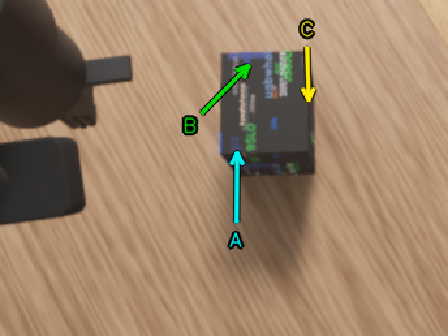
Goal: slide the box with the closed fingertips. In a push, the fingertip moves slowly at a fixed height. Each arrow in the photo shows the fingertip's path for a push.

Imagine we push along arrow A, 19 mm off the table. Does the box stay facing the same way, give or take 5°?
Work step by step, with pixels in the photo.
The push goes from [236, 221] to [237, 152].
In the photo, it goes mostly up.
The center of mass is at [270, 116]. Projected to the push's height, it's at [273, 123].
The push's line passes left of the center of mass.
Pushing up, left of the center of mass, turns it clockwise.
Answer: No.
